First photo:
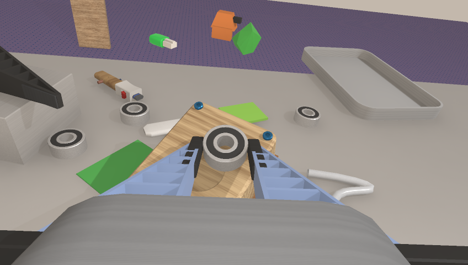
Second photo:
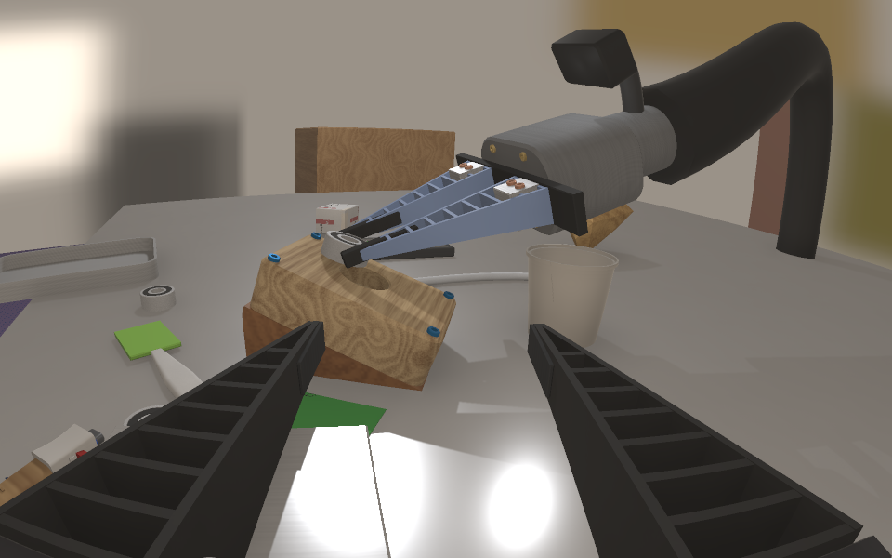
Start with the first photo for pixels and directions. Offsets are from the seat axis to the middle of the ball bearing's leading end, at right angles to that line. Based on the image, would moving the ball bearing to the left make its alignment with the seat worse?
No

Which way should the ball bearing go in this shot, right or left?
It should go left.

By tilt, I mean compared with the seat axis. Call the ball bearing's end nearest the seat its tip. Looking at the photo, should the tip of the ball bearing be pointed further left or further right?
It should be pointed further right.

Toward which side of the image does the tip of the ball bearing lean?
Left

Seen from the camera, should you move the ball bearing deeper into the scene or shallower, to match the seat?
Shallower

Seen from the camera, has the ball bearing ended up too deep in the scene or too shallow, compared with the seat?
Too deep
